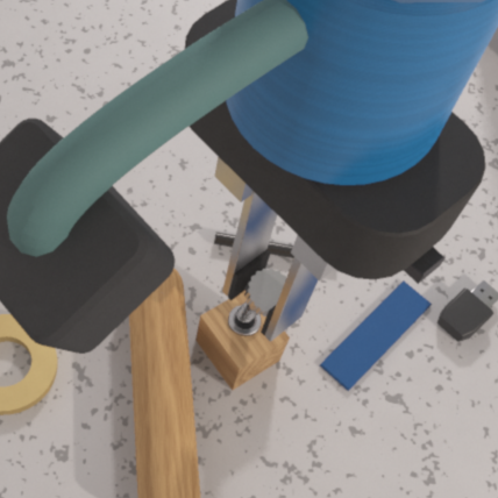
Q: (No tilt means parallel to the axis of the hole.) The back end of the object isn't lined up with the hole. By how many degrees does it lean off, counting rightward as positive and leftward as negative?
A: +11°

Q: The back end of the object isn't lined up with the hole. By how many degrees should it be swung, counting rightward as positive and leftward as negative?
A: -11°

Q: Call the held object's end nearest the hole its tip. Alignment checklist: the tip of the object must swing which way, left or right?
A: right

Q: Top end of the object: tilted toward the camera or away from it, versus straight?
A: Toward

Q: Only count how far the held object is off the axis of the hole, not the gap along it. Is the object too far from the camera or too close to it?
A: Too far from the camera, by 1 mm.

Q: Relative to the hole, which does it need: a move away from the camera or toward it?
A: toward

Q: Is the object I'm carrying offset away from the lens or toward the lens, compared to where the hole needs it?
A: It's offset away from the lens.
